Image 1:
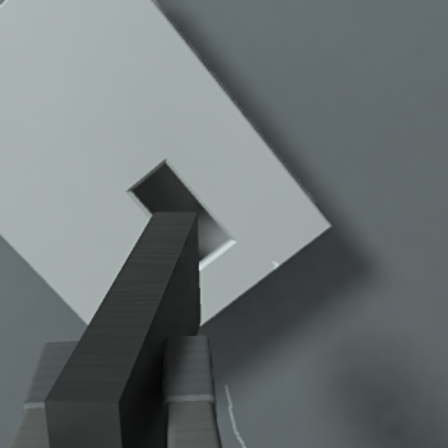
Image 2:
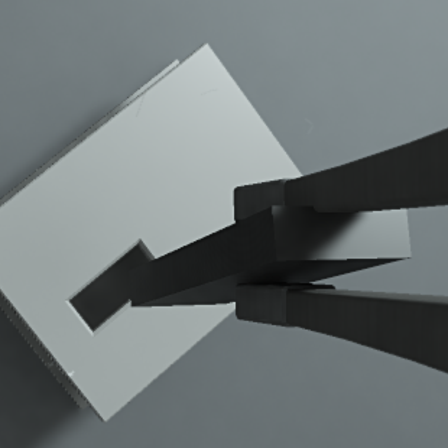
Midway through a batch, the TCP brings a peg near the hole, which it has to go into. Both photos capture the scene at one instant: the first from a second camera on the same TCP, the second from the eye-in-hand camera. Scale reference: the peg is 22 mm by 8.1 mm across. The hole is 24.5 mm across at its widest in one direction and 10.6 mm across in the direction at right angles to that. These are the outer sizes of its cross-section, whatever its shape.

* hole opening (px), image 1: (182, 217)
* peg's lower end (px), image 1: (178, 267)
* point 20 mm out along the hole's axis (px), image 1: (183, 242)
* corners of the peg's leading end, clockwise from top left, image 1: (154, 212), (197, 212), (201, 320), (160, 320)
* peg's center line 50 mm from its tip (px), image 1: (128, 392)
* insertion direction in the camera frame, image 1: [-0.04, -0.37, 0.93]
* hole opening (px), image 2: (116, 287)
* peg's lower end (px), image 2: (177, 287)
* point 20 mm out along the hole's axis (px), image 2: (140, 290)
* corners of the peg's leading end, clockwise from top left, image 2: (128, 270), (222, 268), (224, 304), (131, 307)
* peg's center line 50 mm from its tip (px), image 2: (276, 254)
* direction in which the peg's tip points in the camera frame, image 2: [-0.21, 0.14, 0.97]
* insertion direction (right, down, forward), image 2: [-0.22, 0.00, 0.98]
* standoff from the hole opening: 40.8 mm
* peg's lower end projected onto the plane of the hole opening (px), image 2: (122, 282)
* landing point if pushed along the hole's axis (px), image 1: (176, 210)

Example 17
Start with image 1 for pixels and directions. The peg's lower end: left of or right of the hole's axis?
left

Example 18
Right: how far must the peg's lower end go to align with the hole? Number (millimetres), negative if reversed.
1.2

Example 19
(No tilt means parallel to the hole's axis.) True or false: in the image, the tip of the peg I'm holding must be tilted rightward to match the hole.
False

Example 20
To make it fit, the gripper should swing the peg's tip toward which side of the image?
Left

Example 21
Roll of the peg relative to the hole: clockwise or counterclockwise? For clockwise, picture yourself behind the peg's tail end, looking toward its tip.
clockwise

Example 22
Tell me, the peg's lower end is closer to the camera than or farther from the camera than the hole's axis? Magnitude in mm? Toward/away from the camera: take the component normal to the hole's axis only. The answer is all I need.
closer, 1.6 mm

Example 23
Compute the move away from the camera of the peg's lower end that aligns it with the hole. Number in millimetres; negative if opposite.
1.6

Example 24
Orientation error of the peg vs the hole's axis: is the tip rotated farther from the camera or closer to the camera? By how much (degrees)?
0°

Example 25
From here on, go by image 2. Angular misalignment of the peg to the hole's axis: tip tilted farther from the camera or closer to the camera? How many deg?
farther, 1°

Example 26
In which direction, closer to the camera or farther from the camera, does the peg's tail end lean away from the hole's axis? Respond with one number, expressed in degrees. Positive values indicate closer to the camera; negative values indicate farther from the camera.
1

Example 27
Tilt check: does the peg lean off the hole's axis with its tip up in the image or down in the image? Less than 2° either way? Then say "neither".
down

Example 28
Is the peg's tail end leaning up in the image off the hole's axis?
yes
